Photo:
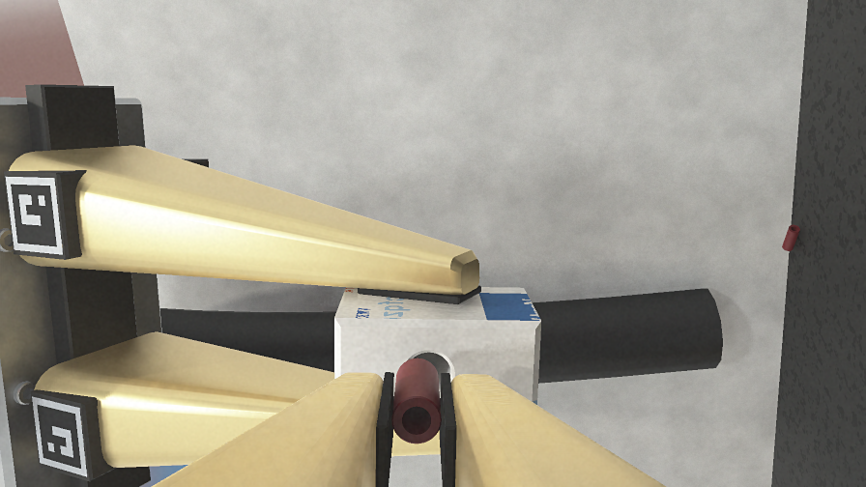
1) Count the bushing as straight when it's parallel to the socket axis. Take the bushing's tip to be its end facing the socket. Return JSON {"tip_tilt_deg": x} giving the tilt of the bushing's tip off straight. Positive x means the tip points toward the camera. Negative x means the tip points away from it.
{"tip_tilt_deg": -4}
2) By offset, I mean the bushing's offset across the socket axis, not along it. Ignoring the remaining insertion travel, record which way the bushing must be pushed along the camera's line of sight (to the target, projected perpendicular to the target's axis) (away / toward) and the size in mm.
Away, 1.9 mm
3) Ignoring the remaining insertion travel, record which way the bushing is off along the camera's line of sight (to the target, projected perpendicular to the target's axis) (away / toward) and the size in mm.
Toward, 1.9 mm
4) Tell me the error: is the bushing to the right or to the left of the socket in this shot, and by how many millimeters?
To the left, 1.8 millimeters
